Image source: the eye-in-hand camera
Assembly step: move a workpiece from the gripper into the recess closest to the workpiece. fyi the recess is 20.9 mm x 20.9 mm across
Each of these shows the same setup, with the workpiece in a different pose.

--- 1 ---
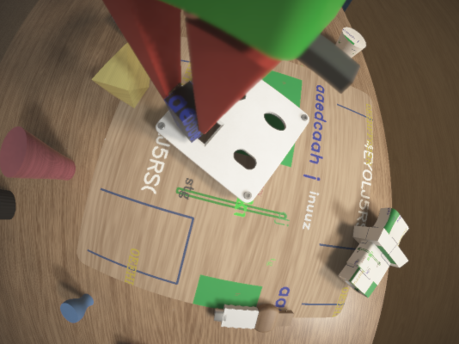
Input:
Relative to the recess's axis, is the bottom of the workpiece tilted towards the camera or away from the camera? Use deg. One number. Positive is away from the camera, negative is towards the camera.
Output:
+1

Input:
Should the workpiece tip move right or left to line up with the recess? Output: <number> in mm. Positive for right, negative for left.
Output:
+7.0

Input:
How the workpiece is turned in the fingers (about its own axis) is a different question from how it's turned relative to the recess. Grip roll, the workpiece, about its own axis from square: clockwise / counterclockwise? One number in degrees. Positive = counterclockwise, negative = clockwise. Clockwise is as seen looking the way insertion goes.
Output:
-11

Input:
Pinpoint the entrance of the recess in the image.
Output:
[202, 126]

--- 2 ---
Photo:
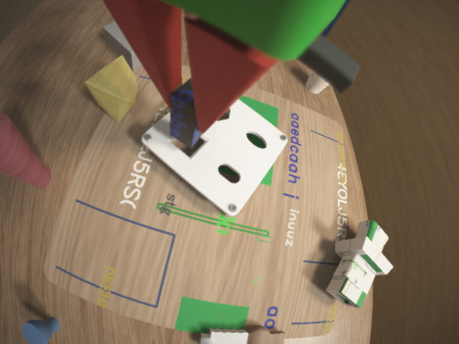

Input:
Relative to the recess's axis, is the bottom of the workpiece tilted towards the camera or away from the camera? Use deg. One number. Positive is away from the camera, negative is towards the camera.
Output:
-2

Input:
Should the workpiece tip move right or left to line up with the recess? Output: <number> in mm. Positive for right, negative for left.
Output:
+1.6

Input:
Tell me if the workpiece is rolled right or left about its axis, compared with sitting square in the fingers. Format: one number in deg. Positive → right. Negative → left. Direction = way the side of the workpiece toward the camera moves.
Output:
+7

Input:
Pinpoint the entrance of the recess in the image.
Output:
[188, 140]
